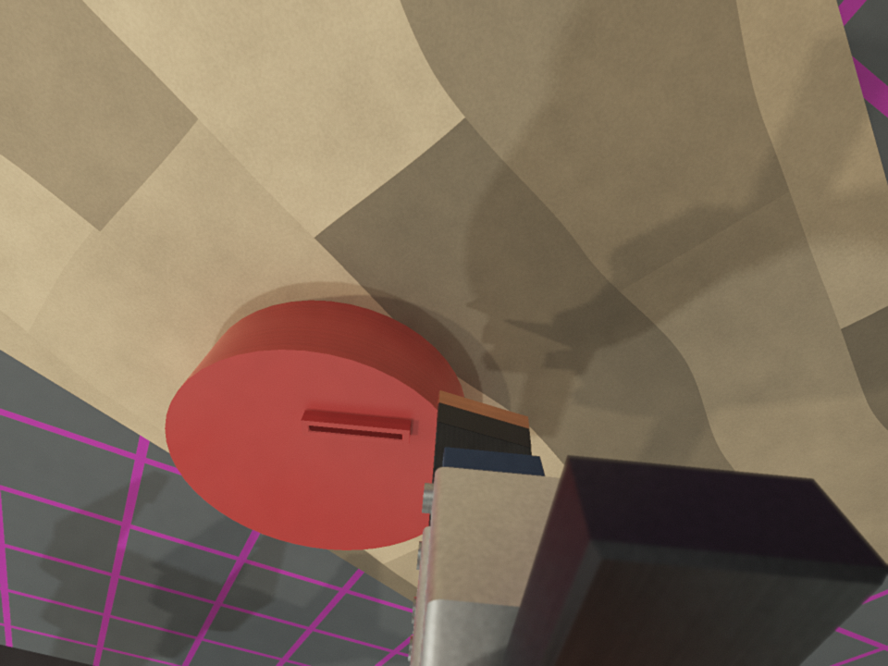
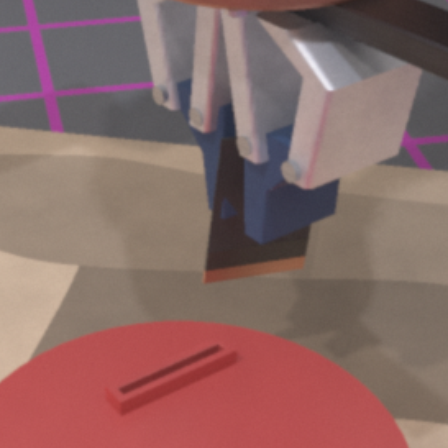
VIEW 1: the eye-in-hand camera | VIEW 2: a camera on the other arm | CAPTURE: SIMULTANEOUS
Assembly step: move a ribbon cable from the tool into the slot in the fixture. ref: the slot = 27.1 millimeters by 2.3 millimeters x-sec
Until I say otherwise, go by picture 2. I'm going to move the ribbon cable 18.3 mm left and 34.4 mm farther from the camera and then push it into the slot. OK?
Not yet. That move goes the wrong way. Tilt the ribbon cable's tail end 5 deg left and 6 deg farther from the camera, pivoting on its leading end. Roll it 17 deg counterclockwise, as seen from its tail end. Shift the ribbon cable 18.3 mm left and 34.4 mm closer to the camera. Then push it straight in.

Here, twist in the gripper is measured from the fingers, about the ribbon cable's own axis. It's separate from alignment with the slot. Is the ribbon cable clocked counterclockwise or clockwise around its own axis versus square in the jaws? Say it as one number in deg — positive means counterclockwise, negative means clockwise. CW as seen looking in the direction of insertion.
-17

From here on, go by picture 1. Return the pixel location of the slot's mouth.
(355, 433)

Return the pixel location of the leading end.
(484, 404)

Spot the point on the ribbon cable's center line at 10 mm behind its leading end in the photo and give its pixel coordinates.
(485, 436)

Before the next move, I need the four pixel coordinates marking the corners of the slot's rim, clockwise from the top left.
(308, 425), (402, 434), (402, 440), (309, 431)

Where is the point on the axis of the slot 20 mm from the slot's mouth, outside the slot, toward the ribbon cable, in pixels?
(338, 492)

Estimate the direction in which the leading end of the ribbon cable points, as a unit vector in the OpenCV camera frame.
[0.05, -0.66, 0.75]

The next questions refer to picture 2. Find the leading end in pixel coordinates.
(253, 274)

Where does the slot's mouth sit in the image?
(172, 367)

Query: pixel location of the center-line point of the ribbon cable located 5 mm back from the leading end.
(255, 259)

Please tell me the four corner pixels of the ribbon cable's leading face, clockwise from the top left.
(203, 281), (301, 266), (302, 268), (204, 283)

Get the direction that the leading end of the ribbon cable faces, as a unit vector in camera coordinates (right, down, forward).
[-0.06, 0.76, 0.64]

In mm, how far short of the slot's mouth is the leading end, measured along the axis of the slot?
0.8 mm

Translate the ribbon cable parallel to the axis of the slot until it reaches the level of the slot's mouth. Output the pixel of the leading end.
(253, 277)

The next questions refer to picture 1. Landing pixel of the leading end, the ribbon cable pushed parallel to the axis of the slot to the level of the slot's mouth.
(484, 402)

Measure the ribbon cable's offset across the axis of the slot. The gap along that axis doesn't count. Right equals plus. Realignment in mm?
-34.5 mm
